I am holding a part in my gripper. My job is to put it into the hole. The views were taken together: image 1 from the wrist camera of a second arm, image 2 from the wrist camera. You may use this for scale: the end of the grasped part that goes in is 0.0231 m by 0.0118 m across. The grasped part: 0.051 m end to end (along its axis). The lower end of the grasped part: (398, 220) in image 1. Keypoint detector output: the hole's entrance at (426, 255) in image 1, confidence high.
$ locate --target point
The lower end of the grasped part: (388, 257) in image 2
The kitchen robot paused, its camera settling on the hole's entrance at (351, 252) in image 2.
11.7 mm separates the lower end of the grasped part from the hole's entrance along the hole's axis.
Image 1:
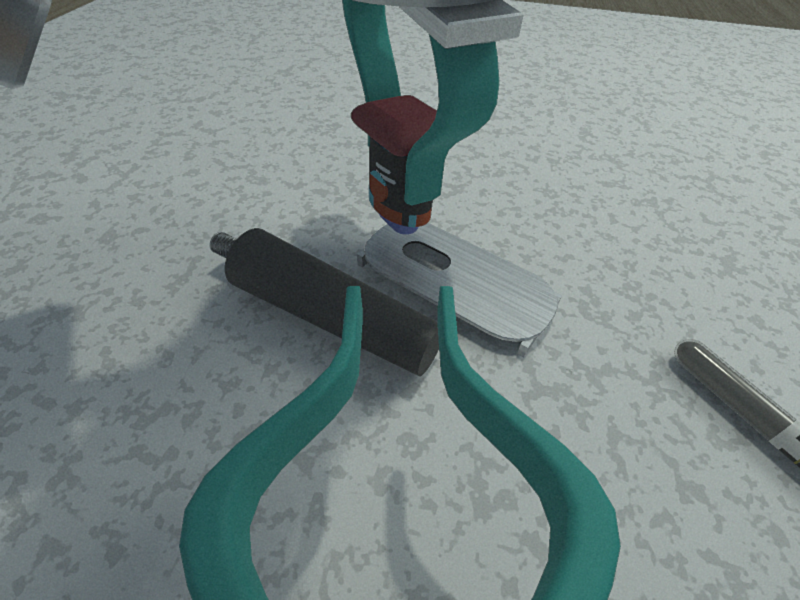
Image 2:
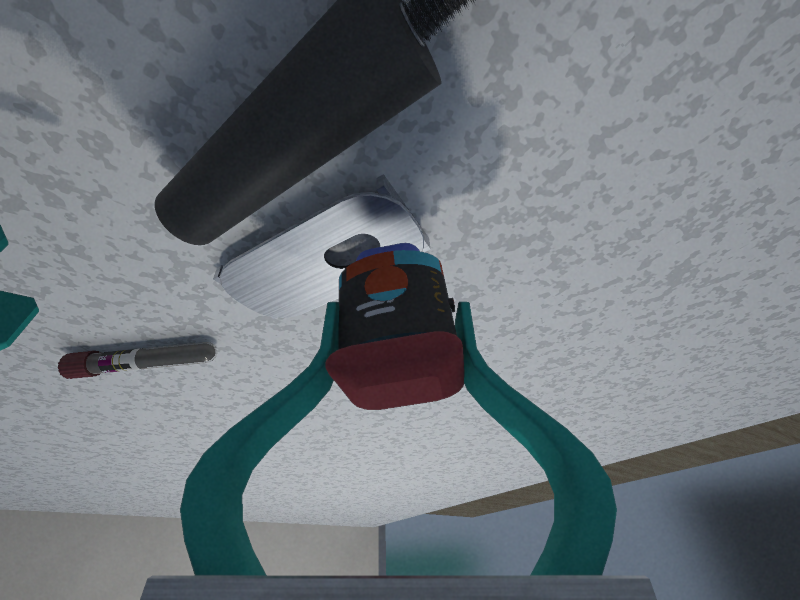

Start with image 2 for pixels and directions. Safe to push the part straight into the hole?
Not yet. Tilt the part's back end 3° left and 2° to the near side, pivoting on its tip. Twist it 21° counterclockwise, as seen from its back end. Move the part 13.4 mm left and 9.4 mm to the far side. Then push it straight in.
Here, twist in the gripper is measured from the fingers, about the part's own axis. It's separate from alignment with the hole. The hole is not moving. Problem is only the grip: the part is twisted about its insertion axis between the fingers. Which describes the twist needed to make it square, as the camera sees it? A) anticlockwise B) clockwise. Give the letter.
B
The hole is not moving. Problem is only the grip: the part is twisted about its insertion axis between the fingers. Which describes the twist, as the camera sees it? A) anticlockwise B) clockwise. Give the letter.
A
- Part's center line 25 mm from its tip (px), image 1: (401, 170)
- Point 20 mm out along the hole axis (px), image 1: (430, 220)
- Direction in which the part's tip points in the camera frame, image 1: [-0.06, 0.73, 0.68]
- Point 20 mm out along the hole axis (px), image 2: (349, 291)
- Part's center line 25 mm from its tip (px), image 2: (394, 315)
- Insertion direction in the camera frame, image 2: [-0.04, -0.78, 0.62]
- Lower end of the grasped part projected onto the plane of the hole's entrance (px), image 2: (387, 234)
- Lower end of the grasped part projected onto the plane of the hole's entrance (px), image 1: (397, 240)
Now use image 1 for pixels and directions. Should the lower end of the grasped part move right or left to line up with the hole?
Right
